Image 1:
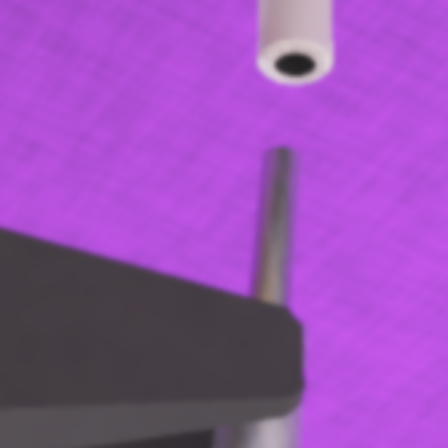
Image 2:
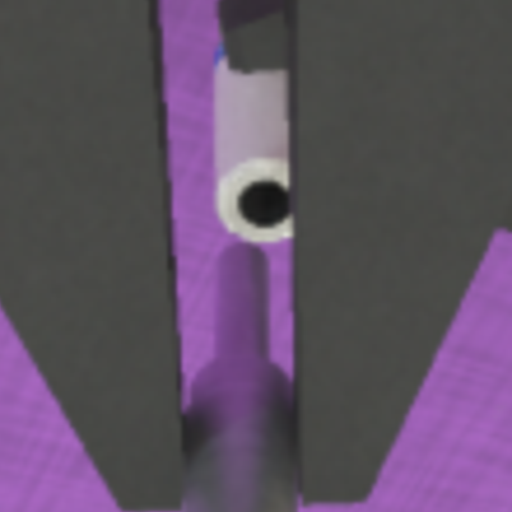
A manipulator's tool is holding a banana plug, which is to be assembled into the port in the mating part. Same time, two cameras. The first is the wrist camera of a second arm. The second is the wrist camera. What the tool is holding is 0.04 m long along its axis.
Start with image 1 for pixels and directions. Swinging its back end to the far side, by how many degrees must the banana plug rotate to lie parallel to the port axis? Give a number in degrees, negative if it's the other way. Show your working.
Tip at (282, 151)
20 mm back along its center line: (265, 348)
If it were straight, that would be at (281, 347)
The difference has a component of 1.4 px to the far side
At about 4.55 px/mm, that's 1.4 / 4.55 = 0.3 mm
Its back end leans asin(0.3 / 20) = 1° that way, so its tip points to the near side
=> -1
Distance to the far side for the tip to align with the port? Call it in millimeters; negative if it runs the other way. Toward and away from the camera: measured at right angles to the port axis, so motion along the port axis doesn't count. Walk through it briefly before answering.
Image 1: tip at (282, 151), port at (295, 64)
Image 2: tip at (243, 261), port at (265, 203)
Let g be the gap along the axis, d the offset away from image 1's camera, and s the offset to the right in image 1
s ≈ -1.2 mm
In image 1 it looks 8.6 mm out along the axis: 0.81 g + 0.58 d = 8.6
In image 2 it looks -1.8 mm across the axis (right is positive): -1.0 d + 0.07 s = -1.8
Solving: g = 9.4 mm, d = 1.7 mm
=> -1.7
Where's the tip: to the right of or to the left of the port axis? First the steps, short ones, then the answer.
Tip at (282, 151), port at (295, 64)
Gap along the axis ≈ 9.4 mm
Pushed straight in, it lands at (283, 74)
Its miss has a component of 11.7 px left
Scale that way ≈ 9.69 px/mm
Offset = 11.7 / 9.69 = 1.2 mm
=> left
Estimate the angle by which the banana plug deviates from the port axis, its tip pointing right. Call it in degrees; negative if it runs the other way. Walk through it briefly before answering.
Tip at (282, 151)
20 mm back along its center line: (265, 348)
If it were straight, that would be at (281, 347)
The difference has a component of 16.1 px left
At about 11.41 px/mm, that's 16.1 / 11.41 = 1.4 mm
Its back end leans asin(1.4 / 20) = 4° that way, so its tip points right
=> 4
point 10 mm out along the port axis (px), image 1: (295, 148)
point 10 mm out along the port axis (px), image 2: (268, 277)
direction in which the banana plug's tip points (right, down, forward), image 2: [0.01, -0.61, 0.80]
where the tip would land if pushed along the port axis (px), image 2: (241, 193)
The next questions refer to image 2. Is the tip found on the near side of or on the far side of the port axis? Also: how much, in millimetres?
near side, 1.1 mm
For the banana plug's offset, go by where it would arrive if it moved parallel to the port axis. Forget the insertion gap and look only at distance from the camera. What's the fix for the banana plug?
Move it away from the camera.
